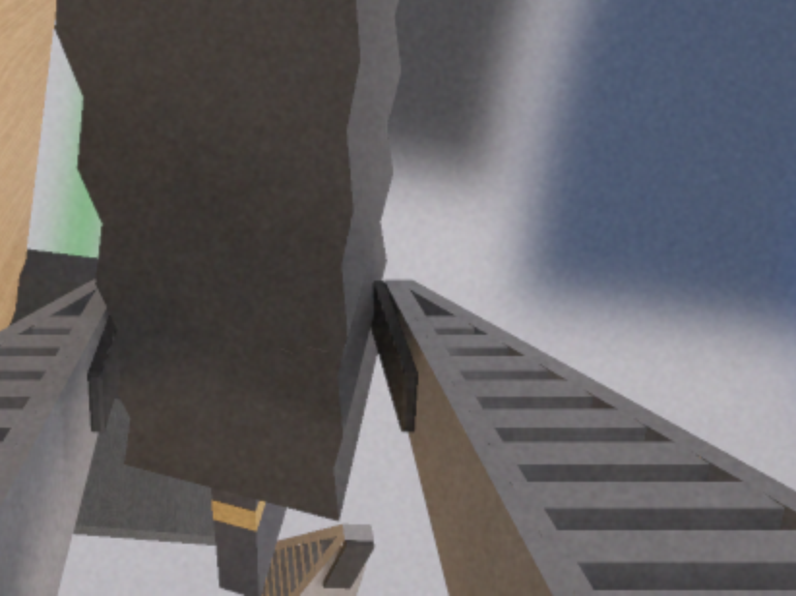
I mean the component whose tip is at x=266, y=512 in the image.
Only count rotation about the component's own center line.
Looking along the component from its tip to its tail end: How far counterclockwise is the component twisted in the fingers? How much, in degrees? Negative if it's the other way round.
17

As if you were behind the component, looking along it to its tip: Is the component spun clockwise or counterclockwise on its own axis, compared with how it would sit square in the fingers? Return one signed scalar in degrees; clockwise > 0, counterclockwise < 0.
17

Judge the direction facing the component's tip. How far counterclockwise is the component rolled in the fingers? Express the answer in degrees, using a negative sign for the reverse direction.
17

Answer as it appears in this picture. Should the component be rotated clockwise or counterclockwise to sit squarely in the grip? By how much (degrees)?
counterclockwise, 17°
